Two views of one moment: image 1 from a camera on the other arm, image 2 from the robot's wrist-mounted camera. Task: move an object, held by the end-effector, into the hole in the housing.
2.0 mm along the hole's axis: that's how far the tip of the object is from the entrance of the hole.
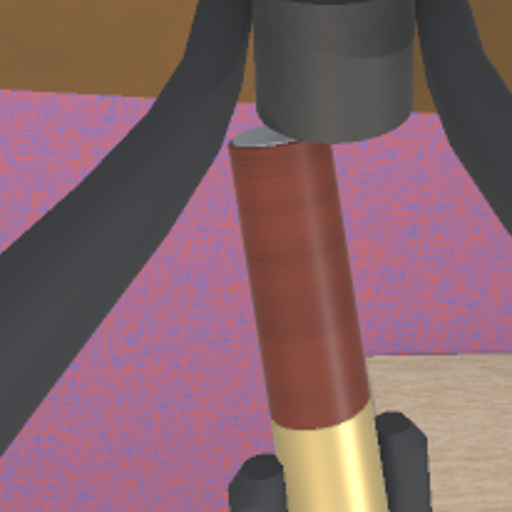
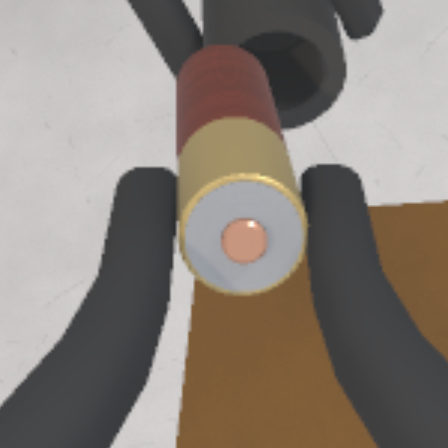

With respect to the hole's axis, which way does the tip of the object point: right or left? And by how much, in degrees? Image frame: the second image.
left, 2 degrees
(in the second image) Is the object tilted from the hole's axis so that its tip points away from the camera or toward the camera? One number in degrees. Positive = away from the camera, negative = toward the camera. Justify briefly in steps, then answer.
Tip at (222, 88)
30 mm back along its center line: (235, 177)
If it were straight, that would be at (233, 269)
The difference has a component of 79.7 px toward the camera
At about 8.15 px/mm, that's 79.7 / 8.15 = 9.8 mm
Its back end leans asin(9.8 / 30) = 19° that way, so its tip points away from the camera
Answer: 19
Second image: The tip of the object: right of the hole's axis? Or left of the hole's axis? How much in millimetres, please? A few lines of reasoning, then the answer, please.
Tip at (222, 88), hole at (275, 74)
Gap along the axis ≈ 2.0 mm
Pushed straight in, it lands at (221, 78)
Its miss has a component of 54.5 px left
Scale that way ≈ 8.65 px/mm
Offset = 54.5 / 8.65 = 6.3 mm
Answer: left, 6.3 mm
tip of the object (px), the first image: (277, 132)
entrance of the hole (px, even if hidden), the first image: (334, 102)
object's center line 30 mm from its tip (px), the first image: (322, 418)
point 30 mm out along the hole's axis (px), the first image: (338, 339)
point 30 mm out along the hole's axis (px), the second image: (298, 250)
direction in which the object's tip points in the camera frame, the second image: [-0.07, -0.30, 0.95]
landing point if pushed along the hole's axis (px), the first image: (277, 114)
